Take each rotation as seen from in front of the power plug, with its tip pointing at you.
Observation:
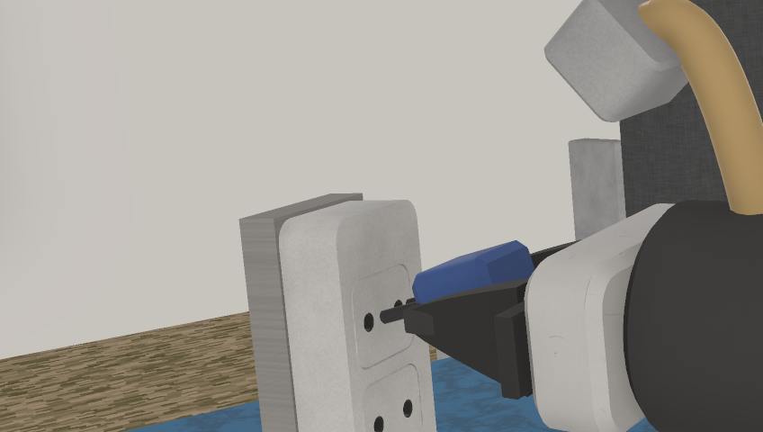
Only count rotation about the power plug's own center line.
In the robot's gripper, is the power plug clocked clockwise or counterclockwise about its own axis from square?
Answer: Counterclockwise
